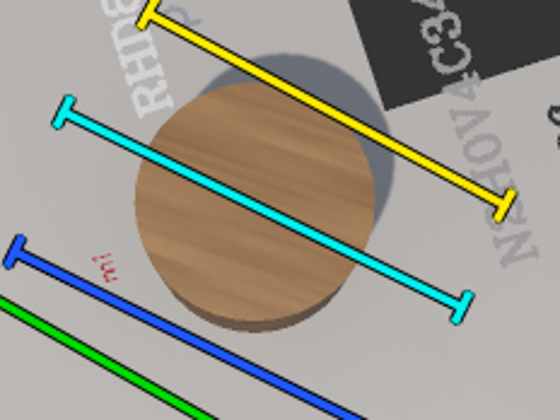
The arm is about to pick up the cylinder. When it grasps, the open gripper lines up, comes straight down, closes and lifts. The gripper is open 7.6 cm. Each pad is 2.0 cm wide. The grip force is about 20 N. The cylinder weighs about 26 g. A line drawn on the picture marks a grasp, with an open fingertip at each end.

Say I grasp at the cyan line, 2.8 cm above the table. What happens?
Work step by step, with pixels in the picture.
Open fingertips: [63, 111] and [462, 307]
Way in: clear.
The fingers overlap it by 0.6 cm from their tips.
Width at the pads: 3.9 cm
Once gripped, the pads press on it head-on.
Weight: about 26 g
Center of mass: [254, 215], 0.0 cm horizontally from the middle of where it's gripped
The pads can hold that.
Answer: It's held firmly, and lifts cleanly.
